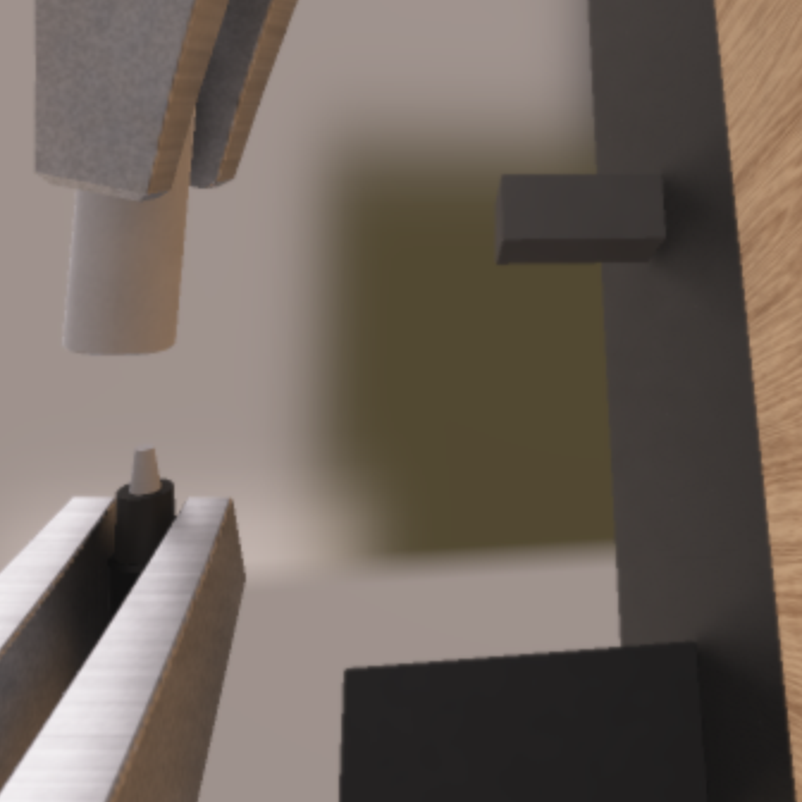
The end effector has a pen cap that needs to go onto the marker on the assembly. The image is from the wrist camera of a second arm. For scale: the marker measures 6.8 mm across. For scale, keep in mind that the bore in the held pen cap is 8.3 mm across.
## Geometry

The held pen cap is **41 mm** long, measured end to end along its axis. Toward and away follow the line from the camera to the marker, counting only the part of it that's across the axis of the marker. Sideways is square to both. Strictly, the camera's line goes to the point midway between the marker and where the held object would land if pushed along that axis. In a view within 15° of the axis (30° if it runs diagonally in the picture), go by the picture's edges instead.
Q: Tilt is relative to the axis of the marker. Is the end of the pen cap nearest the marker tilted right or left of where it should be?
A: left
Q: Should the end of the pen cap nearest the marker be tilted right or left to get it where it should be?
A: right
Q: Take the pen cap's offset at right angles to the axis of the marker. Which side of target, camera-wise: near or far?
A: Far.
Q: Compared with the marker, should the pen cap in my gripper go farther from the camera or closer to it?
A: It should go closer to the camera.
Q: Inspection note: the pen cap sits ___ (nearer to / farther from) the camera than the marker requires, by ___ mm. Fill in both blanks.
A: Farther from, 2 mm
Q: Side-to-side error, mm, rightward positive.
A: -2 mm
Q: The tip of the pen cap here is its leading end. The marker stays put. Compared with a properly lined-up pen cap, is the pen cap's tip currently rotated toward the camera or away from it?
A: The tip is rotated 3° toward the camera.
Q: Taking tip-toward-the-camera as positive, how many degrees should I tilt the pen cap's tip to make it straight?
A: -3 degrees
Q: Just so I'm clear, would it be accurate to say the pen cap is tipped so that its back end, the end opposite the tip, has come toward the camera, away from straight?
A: No
